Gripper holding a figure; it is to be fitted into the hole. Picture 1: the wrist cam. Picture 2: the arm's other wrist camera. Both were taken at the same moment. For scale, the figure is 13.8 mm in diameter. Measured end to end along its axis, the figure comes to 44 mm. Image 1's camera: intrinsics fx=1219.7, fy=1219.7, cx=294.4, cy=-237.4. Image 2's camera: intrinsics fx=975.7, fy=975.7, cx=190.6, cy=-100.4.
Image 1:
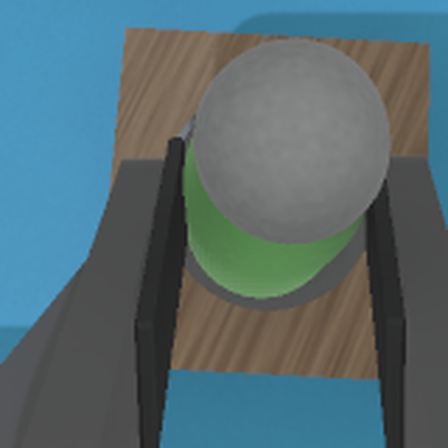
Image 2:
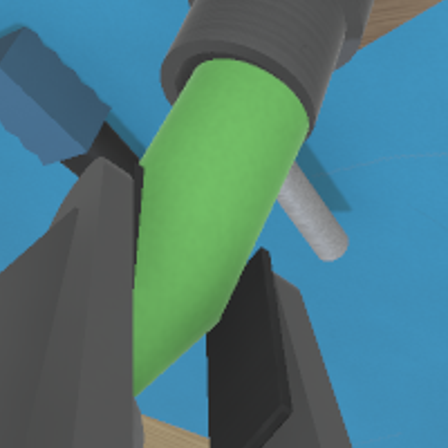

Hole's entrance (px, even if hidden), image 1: (270, 187)
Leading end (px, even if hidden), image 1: (261, 214)
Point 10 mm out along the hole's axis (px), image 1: (271, 182)
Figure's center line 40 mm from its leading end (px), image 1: (294, 132)
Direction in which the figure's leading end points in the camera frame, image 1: [-0.08, 0.46, 0.89]
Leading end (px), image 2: (250, 100)
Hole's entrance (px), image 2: (235, 98)
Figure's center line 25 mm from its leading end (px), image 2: (141, 305)
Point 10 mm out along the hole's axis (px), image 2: (205, 171)
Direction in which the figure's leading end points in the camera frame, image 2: [0.44, -0.62, 0.65]
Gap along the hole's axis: 1 mm
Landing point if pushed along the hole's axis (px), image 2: (253, 94)
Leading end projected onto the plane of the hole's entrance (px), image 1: (261, 215)
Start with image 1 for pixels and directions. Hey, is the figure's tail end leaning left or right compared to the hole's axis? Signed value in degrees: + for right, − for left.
3
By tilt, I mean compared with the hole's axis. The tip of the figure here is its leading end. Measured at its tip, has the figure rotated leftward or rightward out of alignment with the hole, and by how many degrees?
Leftward, 3°
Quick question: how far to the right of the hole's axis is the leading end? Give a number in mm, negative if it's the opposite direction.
-1
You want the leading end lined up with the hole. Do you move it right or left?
Right
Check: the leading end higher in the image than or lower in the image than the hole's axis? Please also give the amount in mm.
Lower, 2 mm
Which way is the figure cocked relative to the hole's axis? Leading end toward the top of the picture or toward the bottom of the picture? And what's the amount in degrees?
Down, 6°
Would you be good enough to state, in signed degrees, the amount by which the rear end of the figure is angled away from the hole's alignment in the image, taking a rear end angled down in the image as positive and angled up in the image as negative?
-6°
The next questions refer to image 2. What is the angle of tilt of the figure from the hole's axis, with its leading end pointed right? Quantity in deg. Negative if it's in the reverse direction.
5
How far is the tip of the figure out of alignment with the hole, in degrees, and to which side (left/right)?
5 degrees, right
